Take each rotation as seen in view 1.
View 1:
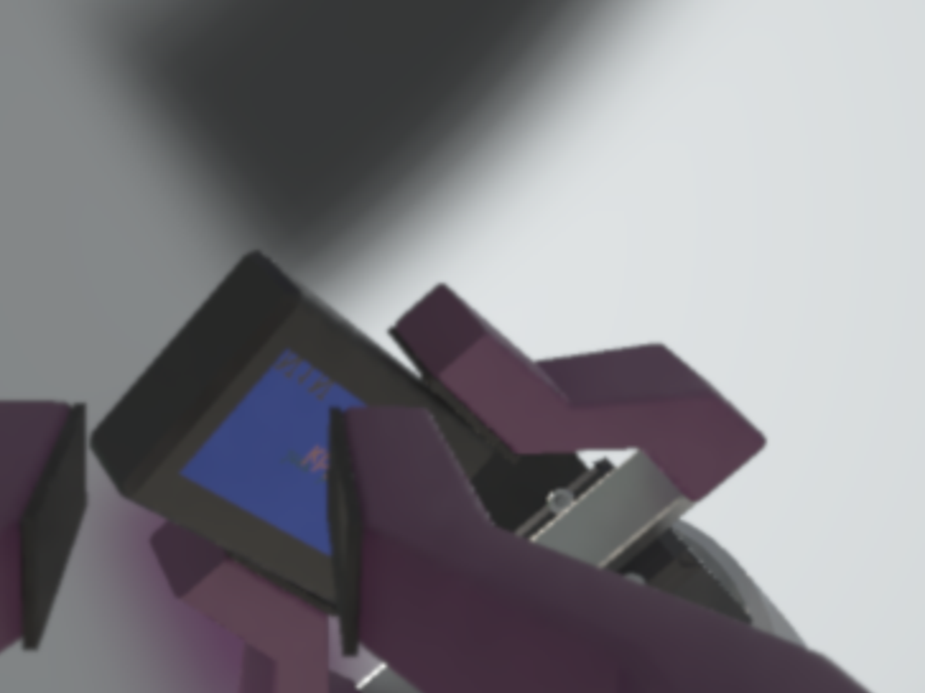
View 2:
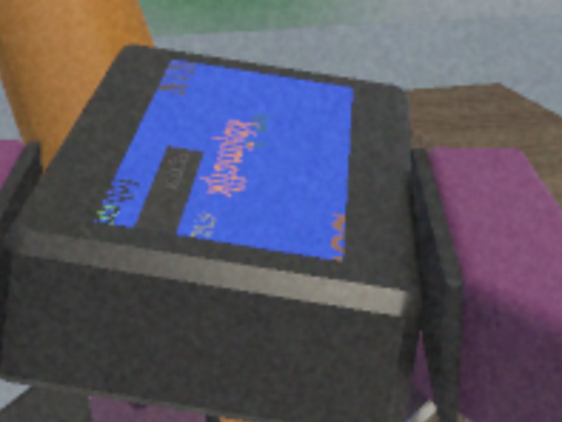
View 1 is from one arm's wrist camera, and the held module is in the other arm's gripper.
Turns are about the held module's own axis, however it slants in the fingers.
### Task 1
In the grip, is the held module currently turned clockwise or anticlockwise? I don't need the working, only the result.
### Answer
Anticlockwise
